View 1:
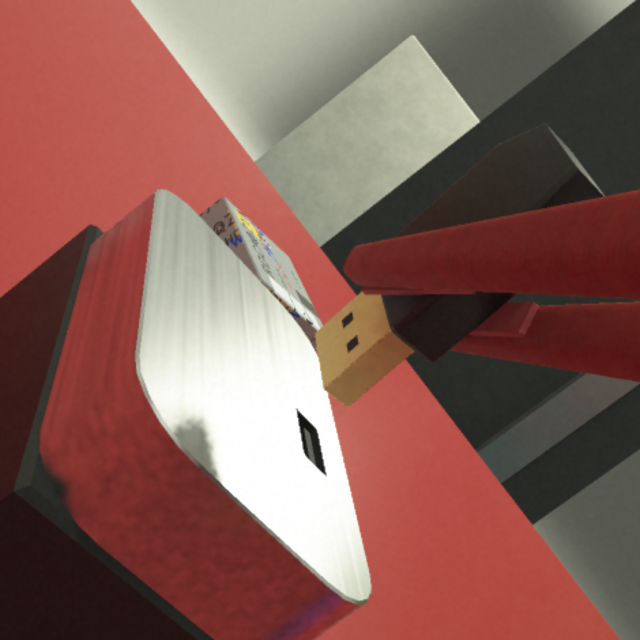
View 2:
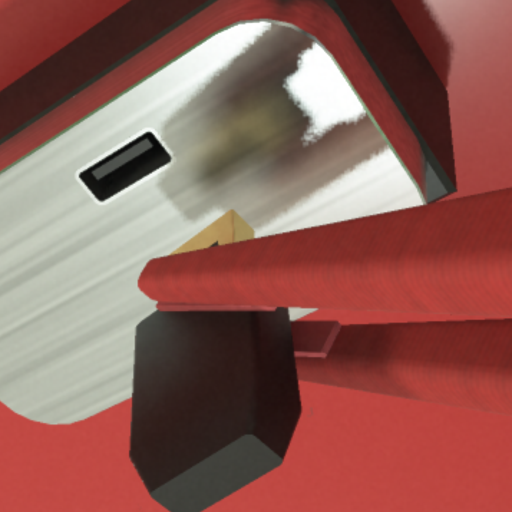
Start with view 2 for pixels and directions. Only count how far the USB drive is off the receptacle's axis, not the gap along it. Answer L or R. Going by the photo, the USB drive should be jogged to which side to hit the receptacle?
L

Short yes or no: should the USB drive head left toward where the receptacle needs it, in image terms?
Yes

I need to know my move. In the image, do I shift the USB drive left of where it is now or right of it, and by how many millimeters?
Left of it, 13.3 mm

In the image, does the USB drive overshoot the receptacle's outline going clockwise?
No.

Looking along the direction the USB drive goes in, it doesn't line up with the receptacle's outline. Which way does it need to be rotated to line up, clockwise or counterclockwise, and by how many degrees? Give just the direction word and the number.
clockwise 5

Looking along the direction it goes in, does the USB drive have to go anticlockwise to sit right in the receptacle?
No

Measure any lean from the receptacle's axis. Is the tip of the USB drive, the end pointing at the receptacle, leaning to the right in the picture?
No

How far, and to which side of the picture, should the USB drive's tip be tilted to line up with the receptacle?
10° to the right
